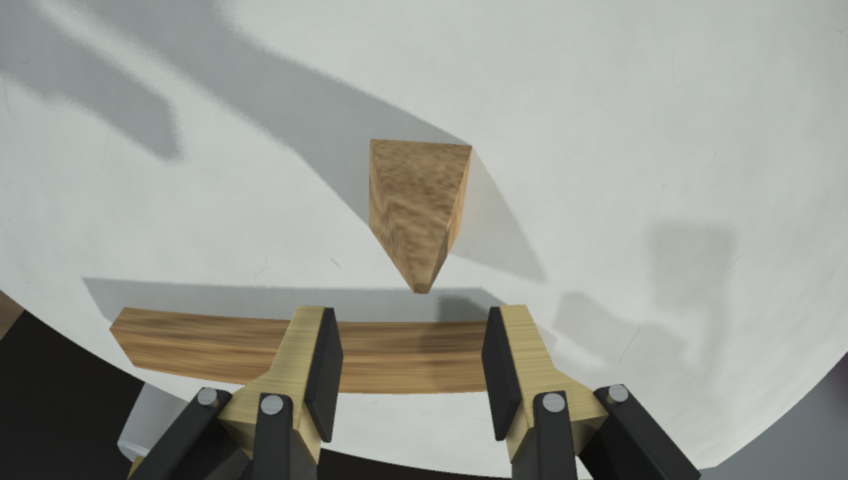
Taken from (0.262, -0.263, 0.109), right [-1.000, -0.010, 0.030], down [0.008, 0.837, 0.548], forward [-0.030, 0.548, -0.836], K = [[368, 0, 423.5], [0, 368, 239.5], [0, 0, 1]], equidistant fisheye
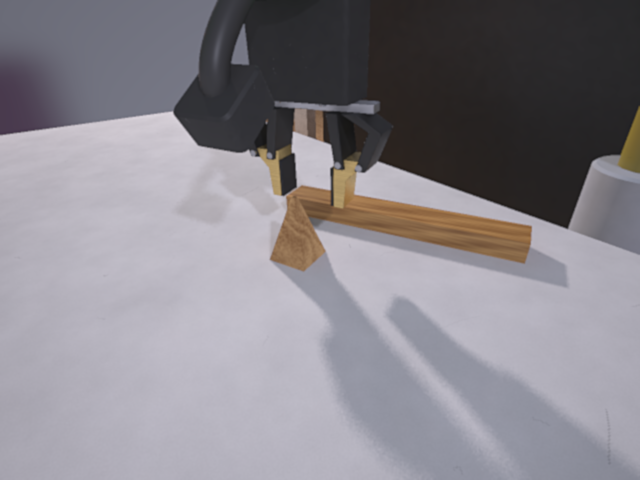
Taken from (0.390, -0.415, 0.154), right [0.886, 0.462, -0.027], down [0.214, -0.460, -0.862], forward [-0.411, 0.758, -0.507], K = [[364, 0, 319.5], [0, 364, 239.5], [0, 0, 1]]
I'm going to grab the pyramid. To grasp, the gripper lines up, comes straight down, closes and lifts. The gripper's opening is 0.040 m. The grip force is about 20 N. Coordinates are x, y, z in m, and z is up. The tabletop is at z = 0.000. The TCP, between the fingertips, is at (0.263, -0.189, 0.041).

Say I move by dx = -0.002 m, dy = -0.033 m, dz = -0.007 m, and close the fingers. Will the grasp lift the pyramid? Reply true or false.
true

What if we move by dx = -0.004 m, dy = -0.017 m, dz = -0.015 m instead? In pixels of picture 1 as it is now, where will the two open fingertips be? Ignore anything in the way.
(354, 250) and (499, 250)

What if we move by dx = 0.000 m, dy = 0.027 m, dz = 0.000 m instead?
(351, 387) and (474, 386)

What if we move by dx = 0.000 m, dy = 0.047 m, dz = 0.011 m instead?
(356, 441) and (471, 440)
